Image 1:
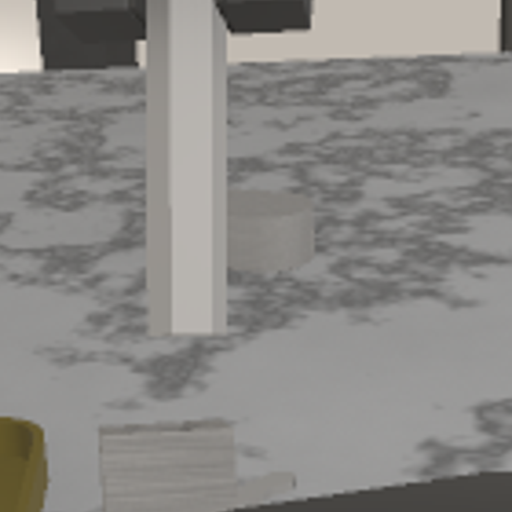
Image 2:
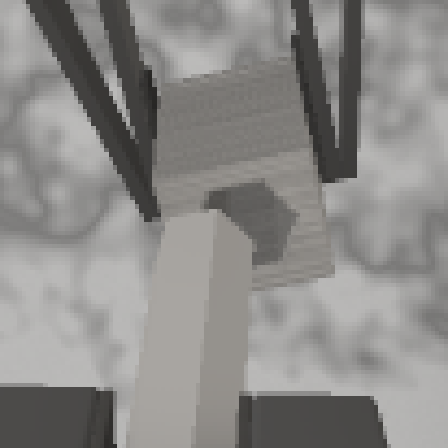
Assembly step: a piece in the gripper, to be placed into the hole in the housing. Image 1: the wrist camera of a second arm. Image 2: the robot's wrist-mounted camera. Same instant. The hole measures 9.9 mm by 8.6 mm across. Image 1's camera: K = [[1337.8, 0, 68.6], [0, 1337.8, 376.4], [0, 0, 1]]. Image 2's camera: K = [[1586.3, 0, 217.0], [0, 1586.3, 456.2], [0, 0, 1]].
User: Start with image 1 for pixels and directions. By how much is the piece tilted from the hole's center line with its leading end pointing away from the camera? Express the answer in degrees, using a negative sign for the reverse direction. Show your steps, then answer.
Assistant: If it were straight, the piece would be seen about 89° from end-on
It's seen about 90° from end-on
Its back end leans 90 - 89 = 1° farther from the camera, so its leading end points closer to the camera
So: -1

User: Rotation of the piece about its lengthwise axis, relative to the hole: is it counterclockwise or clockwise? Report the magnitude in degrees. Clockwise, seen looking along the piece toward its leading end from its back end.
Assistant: counterclockwise, 2 deg

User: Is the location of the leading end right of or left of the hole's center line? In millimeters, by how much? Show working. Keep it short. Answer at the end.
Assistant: Leading end at [187, 335], hole at [162, 427]
Gap along the axis ≈ 10.7 mm
Pushed straight in, it lands at [192, 428]
Its miss has a component of 29.7 px right
Scale that way ≈ 8.61 px/mm
Offset = 29.7 / 8.61 = 3.4 mm
So: right, 3.4 mm

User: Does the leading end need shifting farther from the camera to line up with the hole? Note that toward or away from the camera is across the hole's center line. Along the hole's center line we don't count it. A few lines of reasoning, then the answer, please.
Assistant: Image 1: leading end at [187, 335], hole at [162, 427]
Image 2: leading end at [204, 252], hole at [245, 230]
Let g be the gap along the axis, d the offset away from image 1's camera, and s the offset to the right in image 1
s ≈ 3.4 mm
In image 1 it looks 10.4 mm out along the axis: 1.0 g + 0.08 d = 10.4
In image 2 it looks 1.8 mm out along the axis: 0.43 g + 0.9 d + 0.09 s = 1.8
Solving: g = 10.7 mm, d = -3.4 mm
So: yes

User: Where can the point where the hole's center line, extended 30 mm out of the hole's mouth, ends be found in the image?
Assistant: [147, 172]

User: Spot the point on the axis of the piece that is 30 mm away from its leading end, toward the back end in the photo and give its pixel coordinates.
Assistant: [186, 73]

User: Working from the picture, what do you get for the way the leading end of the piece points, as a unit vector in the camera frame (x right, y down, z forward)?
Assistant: [0.01, 1.00, 0.02]

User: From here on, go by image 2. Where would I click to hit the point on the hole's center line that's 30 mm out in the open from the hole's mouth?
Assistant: [252, 390]

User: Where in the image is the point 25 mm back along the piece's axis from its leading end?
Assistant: [186, 406]

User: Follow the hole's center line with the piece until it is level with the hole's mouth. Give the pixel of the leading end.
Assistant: [204, 202]

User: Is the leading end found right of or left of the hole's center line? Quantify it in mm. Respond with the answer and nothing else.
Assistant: left, 3.9 mm

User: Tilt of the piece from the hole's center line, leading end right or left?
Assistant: right

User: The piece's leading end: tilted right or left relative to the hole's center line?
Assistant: right
